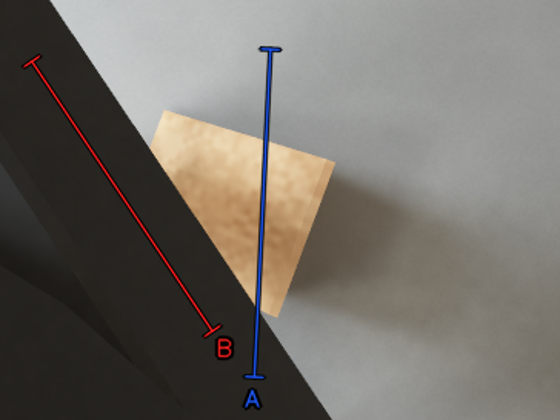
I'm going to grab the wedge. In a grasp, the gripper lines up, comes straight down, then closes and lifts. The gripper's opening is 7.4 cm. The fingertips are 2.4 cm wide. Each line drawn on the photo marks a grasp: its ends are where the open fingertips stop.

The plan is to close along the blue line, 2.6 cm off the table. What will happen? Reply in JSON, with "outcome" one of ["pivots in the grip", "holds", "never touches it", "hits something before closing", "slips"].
{"outcome": "holds"}
